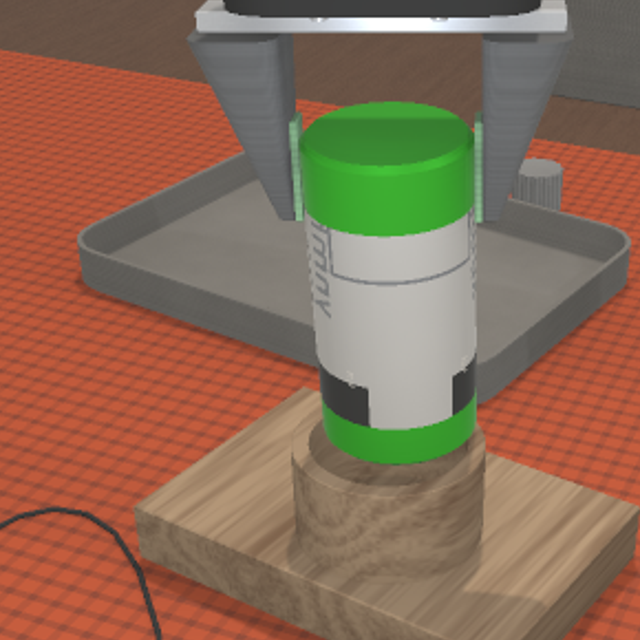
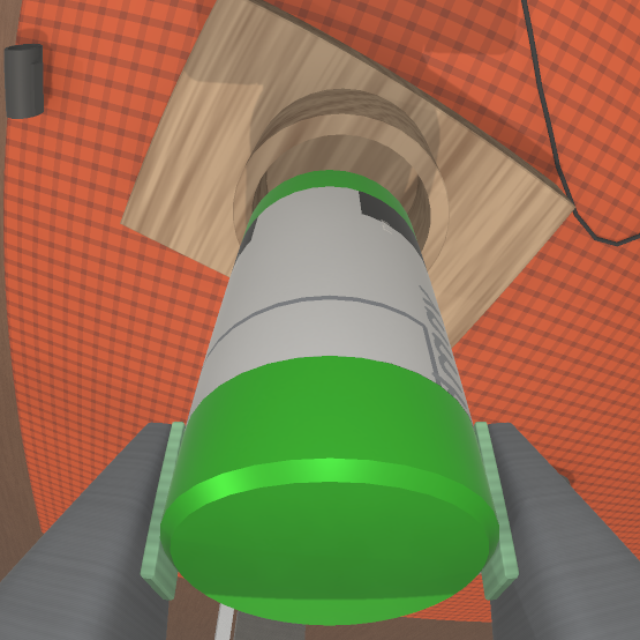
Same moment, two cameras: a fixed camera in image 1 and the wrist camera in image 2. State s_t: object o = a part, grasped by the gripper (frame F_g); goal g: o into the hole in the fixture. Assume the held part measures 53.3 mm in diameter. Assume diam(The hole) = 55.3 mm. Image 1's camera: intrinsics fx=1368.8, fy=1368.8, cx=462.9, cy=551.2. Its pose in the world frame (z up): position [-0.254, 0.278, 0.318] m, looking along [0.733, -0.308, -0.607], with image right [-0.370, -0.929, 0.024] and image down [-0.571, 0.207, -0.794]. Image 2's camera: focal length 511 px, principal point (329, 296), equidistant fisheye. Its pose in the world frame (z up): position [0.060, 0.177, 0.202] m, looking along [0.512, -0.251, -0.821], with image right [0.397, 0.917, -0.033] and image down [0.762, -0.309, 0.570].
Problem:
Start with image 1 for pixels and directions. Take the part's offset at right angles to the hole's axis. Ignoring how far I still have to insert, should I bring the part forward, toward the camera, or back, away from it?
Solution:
I should bring it forward.
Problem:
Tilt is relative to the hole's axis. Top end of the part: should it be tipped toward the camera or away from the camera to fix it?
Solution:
away
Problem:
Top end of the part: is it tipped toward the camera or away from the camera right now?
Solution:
toward
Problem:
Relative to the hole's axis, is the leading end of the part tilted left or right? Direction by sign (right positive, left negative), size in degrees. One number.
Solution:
2
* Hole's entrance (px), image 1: (388, 440)
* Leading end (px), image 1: (400, 424)
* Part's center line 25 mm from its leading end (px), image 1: (397, 362)
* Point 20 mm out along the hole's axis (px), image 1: (388, 390)
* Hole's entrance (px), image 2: (341, 221)
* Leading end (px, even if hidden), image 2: (329, 248)
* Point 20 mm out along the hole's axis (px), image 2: (339, 254)
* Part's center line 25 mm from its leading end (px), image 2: (329, 291)
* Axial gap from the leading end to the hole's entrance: 1.3 mm
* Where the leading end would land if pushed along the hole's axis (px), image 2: (329, 246)
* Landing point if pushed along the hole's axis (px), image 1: (400, 427)
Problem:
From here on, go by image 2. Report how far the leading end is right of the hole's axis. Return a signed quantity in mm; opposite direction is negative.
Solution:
-3.1
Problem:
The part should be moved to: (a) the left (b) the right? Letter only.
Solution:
b
